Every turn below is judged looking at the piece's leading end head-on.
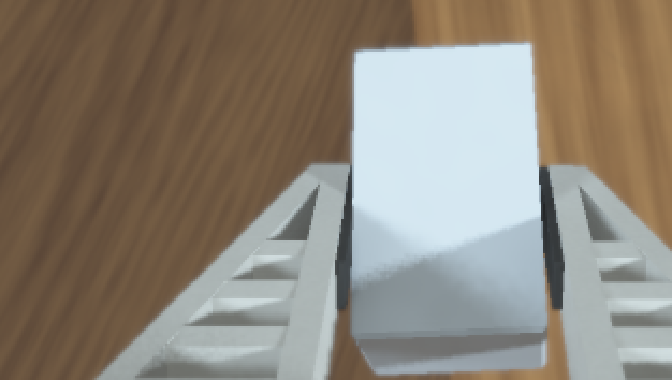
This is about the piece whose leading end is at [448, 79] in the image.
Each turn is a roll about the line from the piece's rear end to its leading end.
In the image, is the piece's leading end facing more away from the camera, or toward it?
away

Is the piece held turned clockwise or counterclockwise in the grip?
clockwise
